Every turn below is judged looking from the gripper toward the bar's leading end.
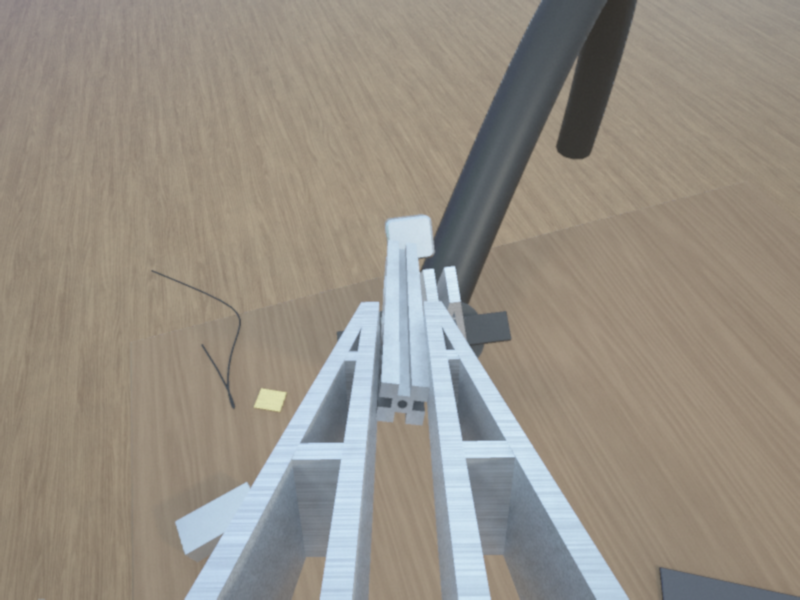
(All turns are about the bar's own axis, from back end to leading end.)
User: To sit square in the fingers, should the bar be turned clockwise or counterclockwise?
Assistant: counterclockwise
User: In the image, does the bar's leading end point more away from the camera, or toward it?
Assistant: away
